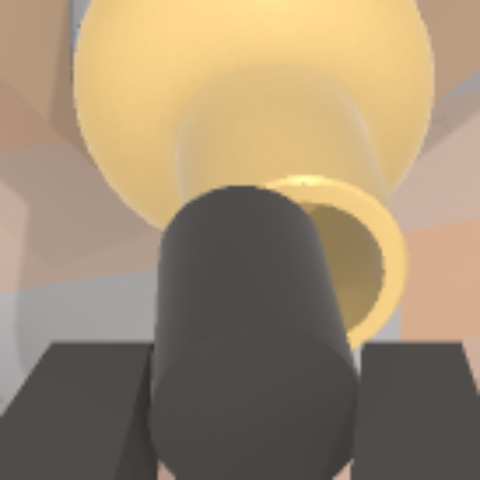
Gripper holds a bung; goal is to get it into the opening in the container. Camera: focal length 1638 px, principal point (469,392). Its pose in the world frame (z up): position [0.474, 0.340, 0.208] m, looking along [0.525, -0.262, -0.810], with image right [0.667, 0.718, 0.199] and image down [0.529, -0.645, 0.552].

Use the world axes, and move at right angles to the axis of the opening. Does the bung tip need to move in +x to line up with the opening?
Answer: yes
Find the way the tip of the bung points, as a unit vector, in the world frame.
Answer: [0.04, 0.01, -1.00]
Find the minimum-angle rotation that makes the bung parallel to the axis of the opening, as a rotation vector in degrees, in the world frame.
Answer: [0, 3, 0]
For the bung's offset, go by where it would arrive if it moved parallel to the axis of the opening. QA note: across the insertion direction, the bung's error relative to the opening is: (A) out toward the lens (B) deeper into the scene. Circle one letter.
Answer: A
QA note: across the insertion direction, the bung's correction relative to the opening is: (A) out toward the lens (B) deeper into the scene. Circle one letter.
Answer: B
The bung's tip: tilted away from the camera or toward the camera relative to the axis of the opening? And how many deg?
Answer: away, 2 degrees
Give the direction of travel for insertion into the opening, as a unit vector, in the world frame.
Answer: [0.00, 0.00, -1.00]
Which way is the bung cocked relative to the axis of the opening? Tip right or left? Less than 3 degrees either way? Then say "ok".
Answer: ok
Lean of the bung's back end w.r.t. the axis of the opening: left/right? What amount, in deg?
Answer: left, 2 degrees
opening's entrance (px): (301,277)
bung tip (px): (242,260)
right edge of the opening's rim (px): (383,260)
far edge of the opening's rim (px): (315,345)
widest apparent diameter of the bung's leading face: 165 px
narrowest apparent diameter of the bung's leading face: 145 px
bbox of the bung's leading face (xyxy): [158, 185, 324, 331]
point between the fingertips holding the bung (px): (263,377)
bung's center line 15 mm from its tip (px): (252,357)
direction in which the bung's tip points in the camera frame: [-0.16, -0.53, 0.83]
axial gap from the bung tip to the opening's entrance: 0.0051 m
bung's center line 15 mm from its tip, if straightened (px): (260,361)
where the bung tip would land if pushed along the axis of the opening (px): (236,230)
